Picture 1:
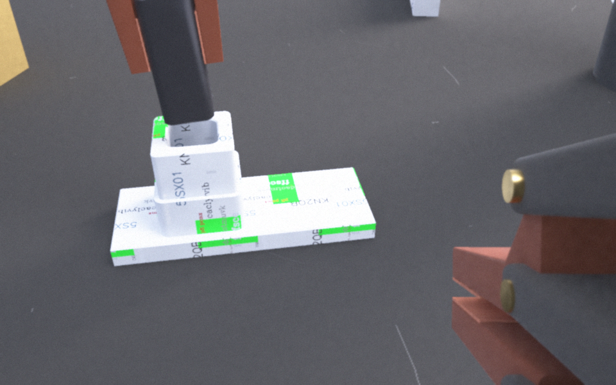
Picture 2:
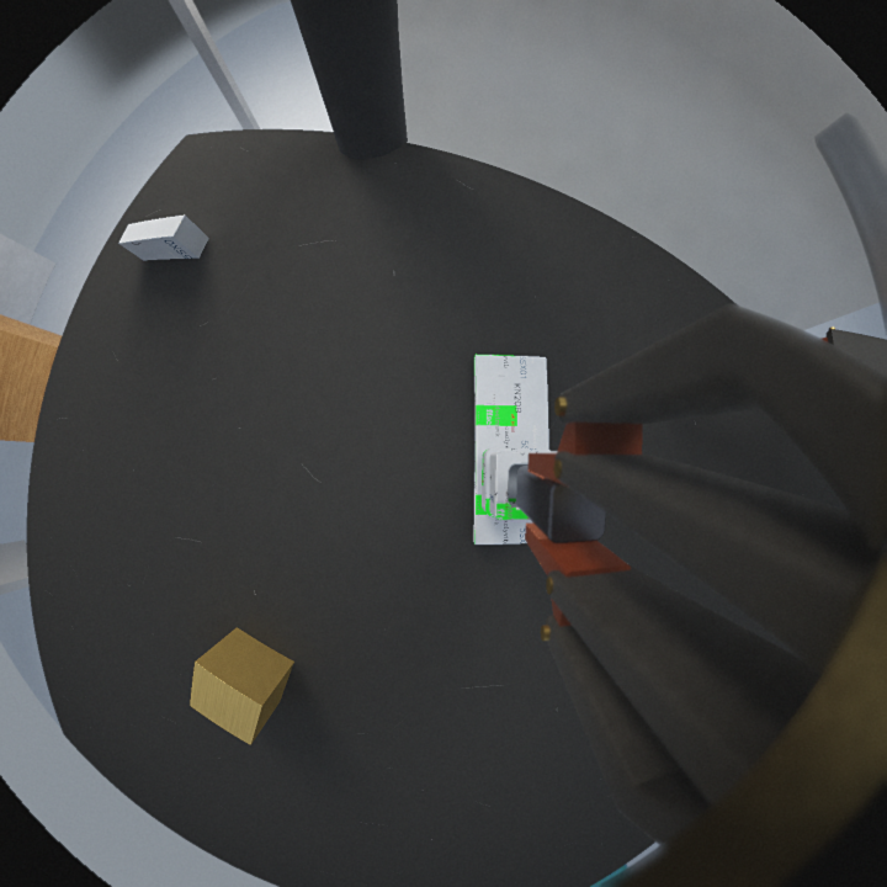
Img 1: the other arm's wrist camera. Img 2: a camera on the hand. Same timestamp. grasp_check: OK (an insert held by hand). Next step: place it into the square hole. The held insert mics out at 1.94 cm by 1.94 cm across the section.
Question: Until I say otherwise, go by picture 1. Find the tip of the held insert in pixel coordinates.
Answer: (189, 112)

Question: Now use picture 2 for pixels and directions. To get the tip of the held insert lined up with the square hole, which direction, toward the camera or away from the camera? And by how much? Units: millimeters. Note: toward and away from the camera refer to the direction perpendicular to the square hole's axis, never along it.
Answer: Toward, 1 mm

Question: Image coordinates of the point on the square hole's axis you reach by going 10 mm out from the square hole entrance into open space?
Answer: (535, 487)

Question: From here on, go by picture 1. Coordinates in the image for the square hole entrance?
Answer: (192, 132)

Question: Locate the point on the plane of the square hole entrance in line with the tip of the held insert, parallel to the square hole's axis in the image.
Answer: (192, 133)

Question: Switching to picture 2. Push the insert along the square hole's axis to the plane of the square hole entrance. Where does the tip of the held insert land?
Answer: (532, 485)

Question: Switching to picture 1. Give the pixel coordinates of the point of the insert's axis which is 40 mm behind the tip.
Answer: (167, 12)

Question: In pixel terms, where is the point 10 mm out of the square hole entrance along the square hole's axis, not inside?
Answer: (189, 110)

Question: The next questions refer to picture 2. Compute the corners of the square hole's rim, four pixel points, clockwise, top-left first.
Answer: (508, 464), (550, 464), (549, 506), (508, 508)

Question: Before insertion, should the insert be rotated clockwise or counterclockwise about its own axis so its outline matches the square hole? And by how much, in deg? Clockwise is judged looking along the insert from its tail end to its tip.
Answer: 0°

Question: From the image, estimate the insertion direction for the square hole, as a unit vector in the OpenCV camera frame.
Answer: [-0.01, 0.04, 1.00]

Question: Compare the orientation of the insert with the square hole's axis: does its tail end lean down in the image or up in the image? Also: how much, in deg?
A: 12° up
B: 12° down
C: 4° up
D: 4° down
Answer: D

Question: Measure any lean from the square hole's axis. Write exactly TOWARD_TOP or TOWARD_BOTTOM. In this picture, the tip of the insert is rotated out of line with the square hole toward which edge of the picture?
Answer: TOWARD_TOP

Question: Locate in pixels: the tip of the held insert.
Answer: (537, 487)

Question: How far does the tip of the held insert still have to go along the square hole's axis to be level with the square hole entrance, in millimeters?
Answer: 10 mm

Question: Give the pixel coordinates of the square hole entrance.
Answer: (529, 486)

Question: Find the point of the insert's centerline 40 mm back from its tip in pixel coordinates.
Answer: (569, 506)
